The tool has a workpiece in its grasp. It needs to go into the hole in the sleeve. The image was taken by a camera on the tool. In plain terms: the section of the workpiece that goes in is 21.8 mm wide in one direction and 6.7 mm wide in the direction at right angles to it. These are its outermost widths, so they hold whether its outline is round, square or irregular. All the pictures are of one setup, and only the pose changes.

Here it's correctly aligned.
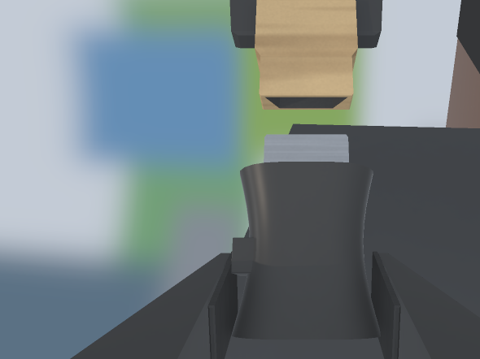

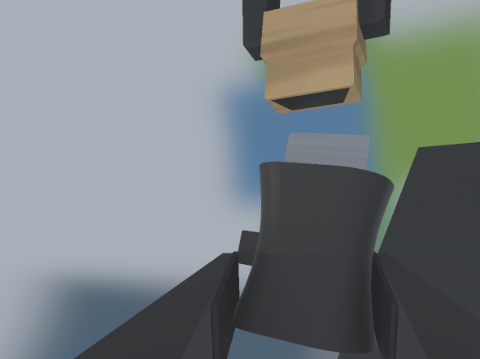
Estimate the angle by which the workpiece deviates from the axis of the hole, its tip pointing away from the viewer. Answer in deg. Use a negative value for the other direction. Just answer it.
-8

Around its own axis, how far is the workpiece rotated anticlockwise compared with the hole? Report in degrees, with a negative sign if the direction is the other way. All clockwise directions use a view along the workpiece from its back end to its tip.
0
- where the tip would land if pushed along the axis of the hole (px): [332, 99]
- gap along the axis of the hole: 11.6 mm

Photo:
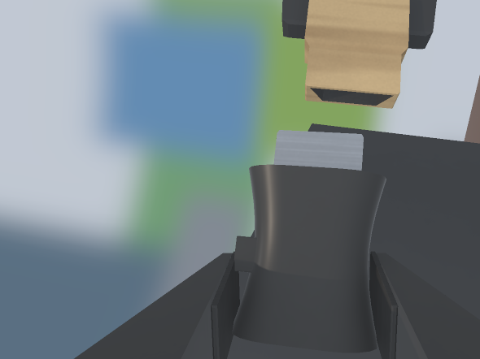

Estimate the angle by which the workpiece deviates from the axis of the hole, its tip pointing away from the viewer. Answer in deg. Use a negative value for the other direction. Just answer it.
-7

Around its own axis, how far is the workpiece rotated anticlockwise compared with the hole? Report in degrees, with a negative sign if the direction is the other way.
7
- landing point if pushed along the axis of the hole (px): [325, 89]
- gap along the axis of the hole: 13.2 mm

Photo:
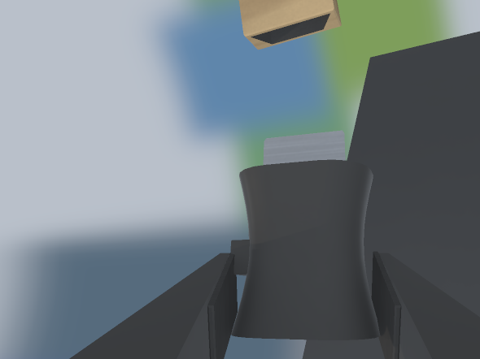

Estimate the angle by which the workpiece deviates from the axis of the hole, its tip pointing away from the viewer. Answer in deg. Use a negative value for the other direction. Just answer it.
7

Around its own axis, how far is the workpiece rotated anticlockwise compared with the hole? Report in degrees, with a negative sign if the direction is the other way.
-1
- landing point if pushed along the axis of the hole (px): [290, 40]
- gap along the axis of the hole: 29.0 mm

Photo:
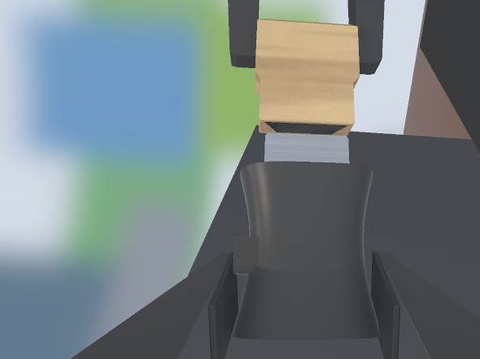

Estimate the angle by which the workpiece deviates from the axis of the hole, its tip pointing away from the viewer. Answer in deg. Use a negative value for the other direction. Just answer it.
0

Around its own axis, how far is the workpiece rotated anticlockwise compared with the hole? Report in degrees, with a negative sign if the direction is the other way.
0
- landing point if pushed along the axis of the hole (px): [305, 128]
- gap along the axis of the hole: 2.9 mm

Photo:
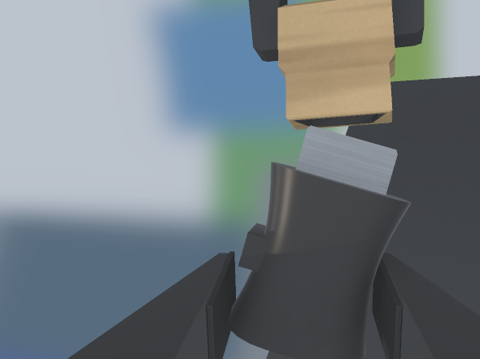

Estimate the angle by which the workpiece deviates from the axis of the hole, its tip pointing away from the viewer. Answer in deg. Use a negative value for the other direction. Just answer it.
-11

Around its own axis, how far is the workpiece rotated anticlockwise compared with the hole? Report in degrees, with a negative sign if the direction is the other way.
-11
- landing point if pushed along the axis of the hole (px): [351, 119]
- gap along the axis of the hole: 4.8 mm

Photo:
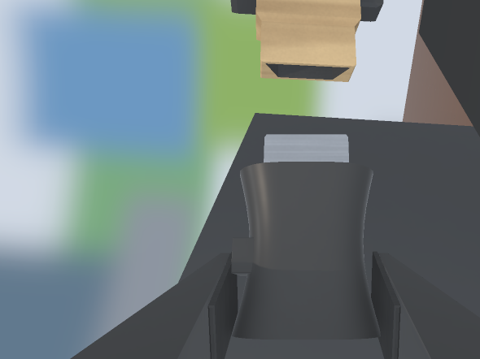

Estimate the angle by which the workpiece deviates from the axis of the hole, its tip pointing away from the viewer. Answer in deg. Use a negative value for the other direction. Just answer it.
1

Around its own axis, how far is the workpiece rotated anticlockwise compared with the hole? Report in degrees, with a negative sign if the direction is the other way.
6
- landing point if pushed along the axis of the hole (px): [305, 80]
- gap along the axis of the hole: 17.4 mm

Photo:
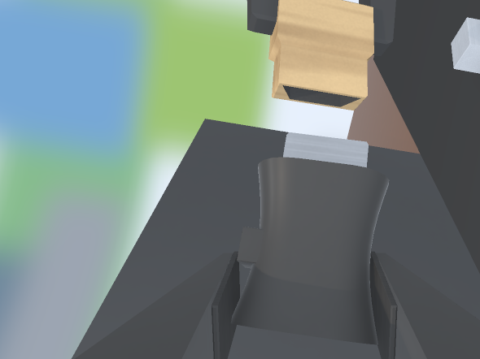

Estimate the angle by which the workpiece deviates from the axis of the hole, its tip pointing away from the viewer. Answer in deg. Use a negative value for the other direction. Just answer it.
2

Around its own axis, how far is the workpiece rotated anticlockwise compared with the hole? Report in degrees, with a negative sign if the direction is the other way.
15
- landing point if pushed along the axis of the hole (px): [328, 100]
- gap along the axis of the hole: 12.6 mm
